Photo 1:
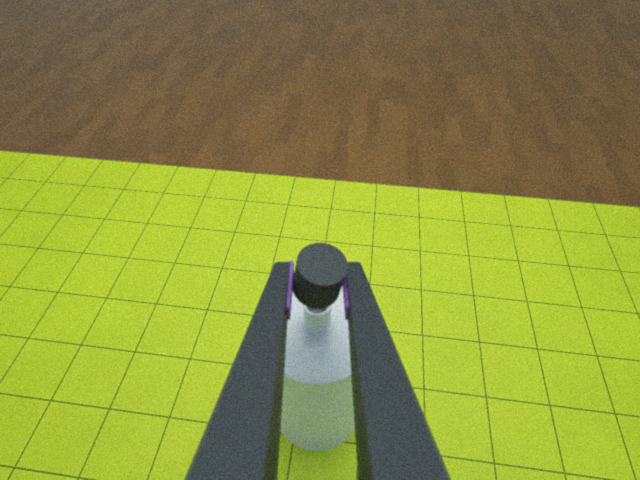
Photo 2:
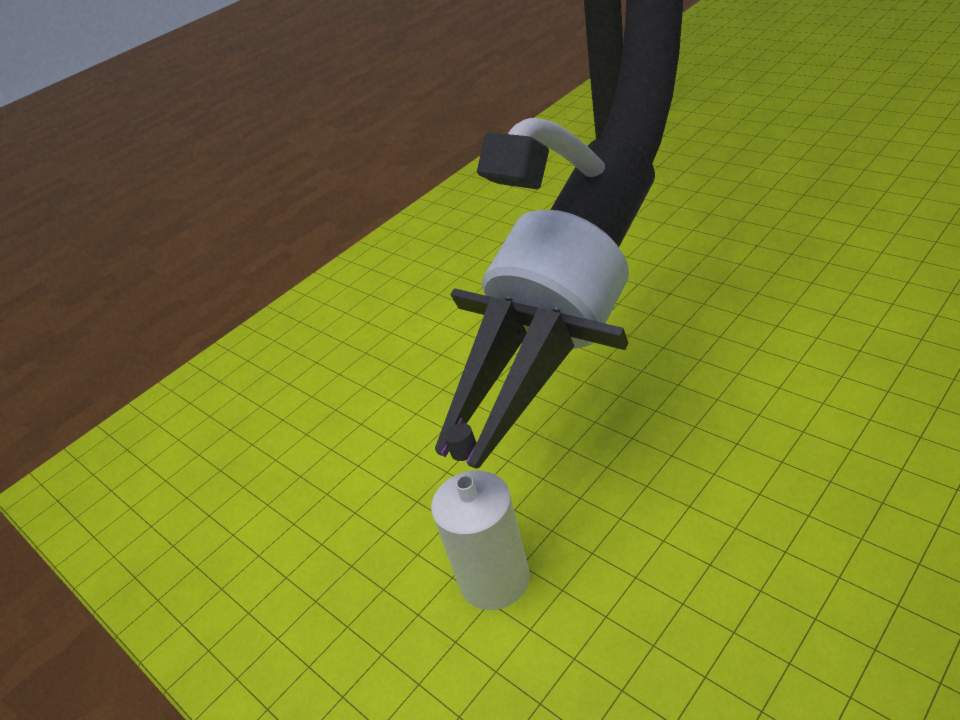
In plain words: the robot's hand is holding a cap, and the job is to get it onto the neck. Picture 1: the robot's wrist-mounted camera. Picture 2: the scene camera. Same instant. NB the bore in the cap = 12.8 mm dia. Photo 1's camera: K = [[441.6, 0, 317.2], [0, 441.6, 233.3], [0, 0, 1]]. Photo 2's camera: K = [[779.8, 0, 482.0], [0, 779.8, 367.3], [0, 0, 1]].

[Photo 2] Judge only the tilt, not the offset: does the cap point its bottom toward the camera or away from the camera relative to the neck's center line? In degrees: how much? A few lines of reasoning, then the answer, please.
If it were straight, the cap would be seen about 44° from end-on
It's seen about 52° from end-on
Its back end leans 52 - 44 = 8° away from the camera, so its bottom points toward the camera
=> Toward, 8°
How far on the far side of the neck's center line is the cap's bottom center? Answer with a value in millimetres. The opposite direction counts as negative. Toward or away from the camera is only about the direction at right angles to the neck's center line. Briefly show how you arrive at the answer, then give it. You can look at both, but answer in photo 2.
Photo 2: bottom at (464, 451), neck at (464, 482)
Photo 1: bottom at (316, 288), neck at (317, 303)
Let g be the gap along the axis, d the offset away from photo 2's camera, and s the offset to the right in photo 2
s ≈ 5.3 mm
In photo 2 it looks 16.7 mm out along the axis: 0.67 g + 0.74 d - 0.01 s = 16.7
In photo 1 it looks 5.2 mm out along the axis: 0.55 g - 0.58 d - 0.61 s = 5.2
Solving: g = 20.1 mm, d = 4.5 mm
=> 4.5
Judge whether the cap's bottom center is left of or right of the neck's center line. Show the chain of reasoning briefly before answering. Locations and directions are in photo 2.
Bottom at (464, 451), neck at (464, 482)
Gap along the axis ≈ 20.0 mm
Pushed straight on, it lands at (471, 474)
Its miss has a component of 9.0 px right
Scale that way ≈ 1.69 px/mm
Offset = 9.0 / 1.69 = 5.3 mm
=> Right
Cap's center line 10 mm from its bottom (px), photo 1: (320, 271)
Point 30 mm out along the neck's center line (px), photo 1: (317, 253)
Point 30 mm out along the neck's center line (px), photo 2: (454, 448)
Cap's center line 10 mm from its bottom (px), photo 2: (459, 438)
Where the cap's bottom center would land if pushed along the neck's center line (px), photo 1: (316, 319)
